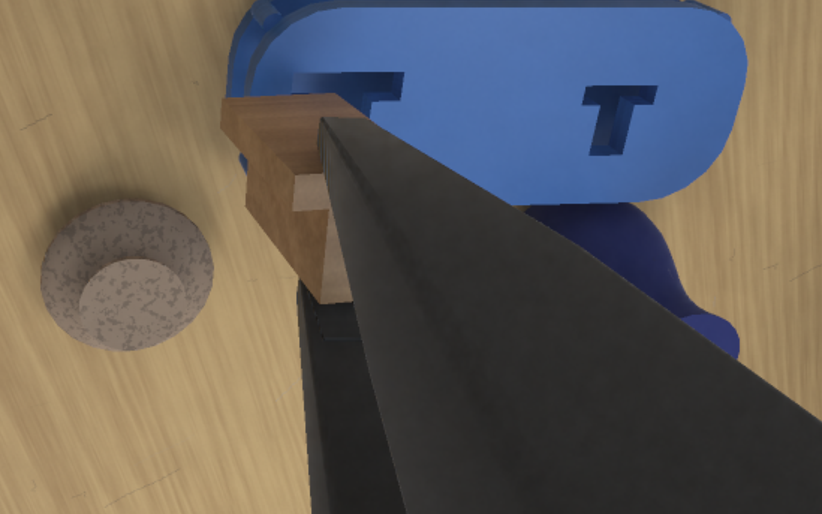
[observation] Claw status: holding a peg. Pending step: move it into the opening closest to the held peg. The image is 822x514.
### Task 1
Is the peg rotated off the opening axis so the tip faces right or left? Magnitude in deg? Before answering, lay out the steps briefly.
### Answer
Tip at [274, 151]
20 mm back along its center line: [311, 189]
If it were straight, that would be at [301, 196]
The difference has a component of 10.1 px right
At about 5.2 px/mm, that's 10.1 / 5.2 = 1.9 mm
Its rear end leans asin(1.9 / 20) = 5° that way, so its tip points left
=> left, 5 deg
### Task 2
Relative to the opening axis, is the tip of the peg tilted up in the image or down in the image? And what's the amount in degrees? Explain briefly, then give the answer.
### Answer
Tip at [274, 151]
20 mm back along its center line: [311, 189]
If it were straight, that would be at [301, 196]
The difference has a component of 5.7 px up in the image
At about 4.76 px/mm, that's 5.7 / 4.76 = 1.2 mm
Its rear end leans asin(1.2 / 20) = 3° that way, so its tip points down in the image
=> down, 3 deg
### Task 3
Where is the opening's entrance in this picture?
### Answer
[342, 125]
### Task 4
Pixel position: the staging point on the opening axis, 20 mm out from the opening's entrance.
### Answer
[374, 164]
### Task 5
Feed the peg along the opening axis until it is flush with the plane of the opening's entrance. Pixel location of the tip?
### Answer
[262, 130]
